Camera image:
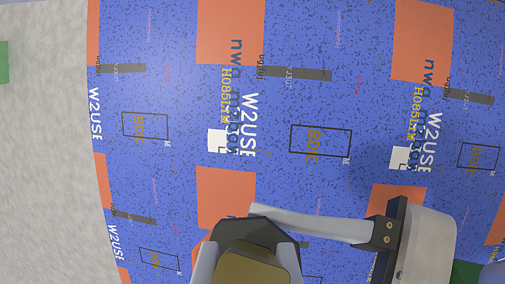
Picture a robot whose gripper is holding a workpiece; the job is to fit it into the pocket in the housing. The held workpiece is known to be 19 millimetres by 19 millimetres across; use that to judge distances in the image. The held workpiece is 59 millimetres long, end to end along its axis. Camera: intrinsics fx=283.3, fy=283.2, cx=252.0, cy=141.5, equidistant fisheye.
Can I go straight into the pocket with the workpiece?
Not yet. Swing the workpiece's back end 7.4° toward the top of the picture, pivoting on its tip. Then slide it straight in.
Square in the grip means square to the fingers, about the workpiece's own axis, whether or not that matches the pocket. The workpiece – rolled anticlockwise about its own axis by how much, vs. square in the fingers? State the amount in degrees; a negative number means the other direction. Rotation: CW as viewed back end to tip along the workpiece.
-17.6
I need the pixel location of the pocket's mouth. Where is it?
(247, 263)
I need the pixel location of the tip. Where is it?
(247, 263)
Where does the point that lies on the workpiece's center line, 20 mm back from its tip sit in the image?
(247, 270)
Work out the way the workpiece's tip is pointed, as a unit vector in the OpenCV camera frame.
[-0.01, 0.29, 0.96]
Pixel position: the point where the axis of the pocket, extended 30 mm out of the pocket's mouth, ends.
(247, 264)
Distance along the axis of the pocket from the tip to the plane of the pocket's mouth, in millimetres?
Can't tell exactly when looking along the axis: roughly 0 to 9 mm. A side view would help.
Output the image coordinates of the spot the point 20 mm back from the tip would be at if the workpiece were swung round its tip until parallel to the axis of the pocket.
(247, 263)
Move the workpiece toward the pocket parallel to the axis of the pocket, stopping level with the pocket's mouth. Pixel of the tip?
(247, 263)
